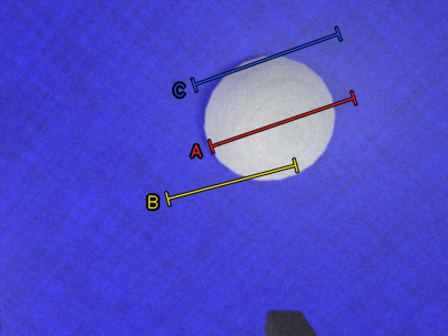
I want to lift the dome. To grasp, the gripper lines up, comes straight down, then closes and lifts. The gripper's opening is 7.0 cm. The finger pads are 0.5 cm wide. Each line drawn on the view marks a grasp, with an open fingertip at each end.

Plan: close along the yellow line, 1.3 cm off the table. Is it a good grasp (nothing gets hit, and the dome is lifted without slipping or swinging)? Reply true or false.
false
